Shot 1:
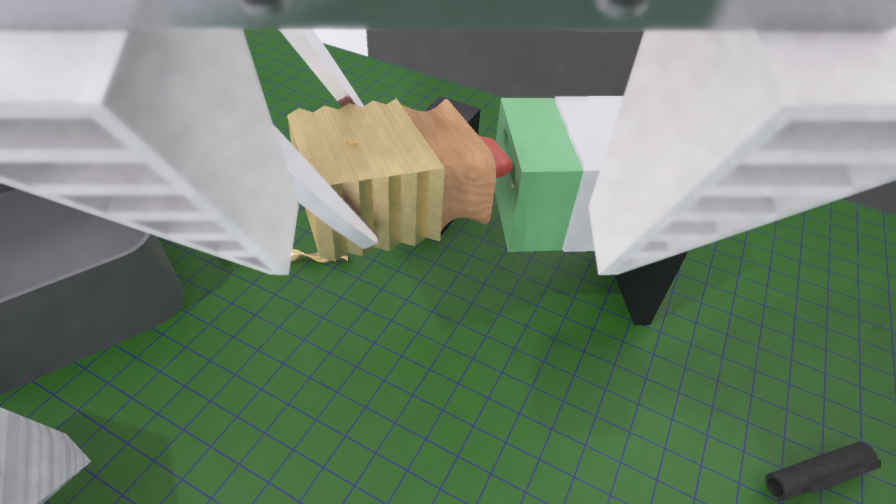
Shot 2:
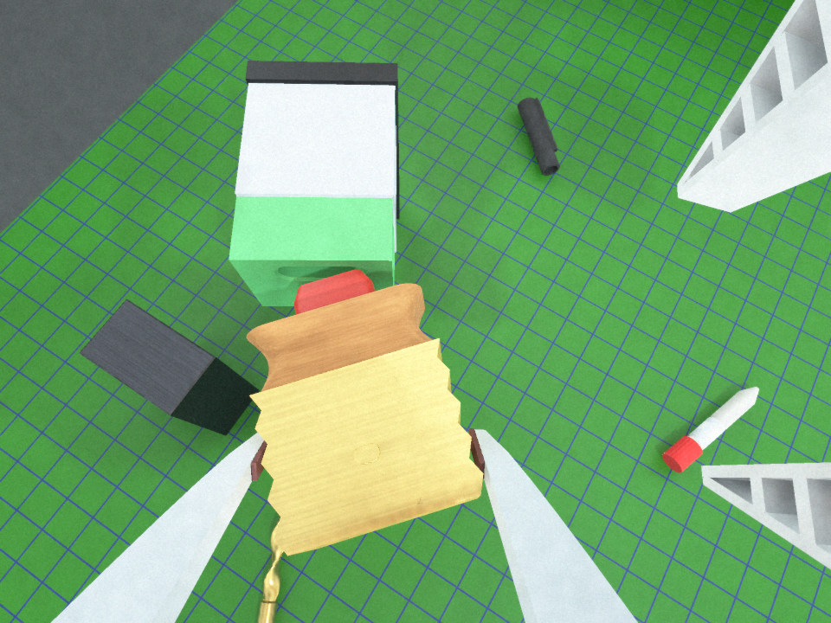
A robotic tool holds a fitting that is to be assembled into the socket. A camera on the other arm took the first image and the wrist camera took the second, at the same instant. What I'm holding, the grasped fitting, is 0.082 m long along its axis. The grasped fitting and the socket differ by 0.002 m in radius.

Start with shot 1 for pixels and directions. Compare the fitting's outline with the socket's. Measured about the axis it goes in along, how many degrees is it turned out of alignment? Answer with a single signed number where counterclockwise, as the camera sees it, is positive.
+6 degrees

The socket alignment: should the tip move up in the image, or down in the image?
Down

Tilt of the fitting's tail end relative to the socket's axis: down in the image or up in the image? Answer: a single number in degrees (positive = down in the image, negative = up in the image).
+7

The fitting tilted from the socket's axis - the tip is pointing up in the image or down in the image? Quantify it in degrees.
7° up

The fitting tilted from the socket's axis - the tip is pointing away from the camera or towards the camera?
Away

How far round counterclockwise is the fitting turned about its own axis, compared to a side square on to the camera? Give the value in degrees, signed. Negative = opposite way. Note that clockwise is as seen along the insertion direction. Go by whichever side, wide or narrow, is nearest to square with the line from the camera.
-33

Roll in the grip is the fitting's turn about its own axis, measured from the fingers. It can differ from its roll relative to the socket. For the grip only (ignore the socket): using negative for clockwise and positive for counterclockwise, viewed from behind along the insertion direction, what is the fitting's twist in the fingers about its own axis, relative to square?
6°

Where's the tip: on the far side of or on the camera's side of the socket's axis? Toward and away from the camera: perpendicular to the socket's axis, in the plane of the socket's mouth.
Camera's side
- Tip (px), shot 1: [500, 154]
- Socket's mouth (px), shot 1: [508, 157]
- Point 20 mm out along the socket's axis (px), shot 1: [462, 158]
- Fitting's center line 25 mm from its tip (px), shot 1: [445, 162]
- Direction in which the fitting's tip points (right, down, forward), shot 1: [0.93, -0.19, 0.31]
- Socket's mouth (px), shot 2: [322, 274]
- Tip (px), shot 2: [330, 280]
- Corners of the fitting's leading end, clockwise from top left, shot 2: [296, 286], [359, 267], [362, 274], [301, 293]
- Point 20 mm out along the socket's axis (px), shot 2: [319, 327]
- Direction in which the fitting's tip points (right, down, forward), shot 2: [-0.28, -0.89, 0.36]
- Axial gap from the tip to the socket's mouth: 4.3 mm
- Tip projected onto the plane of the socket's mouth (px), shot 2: [330, 269]
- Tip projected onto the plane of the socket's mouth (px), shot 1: [510, 154]
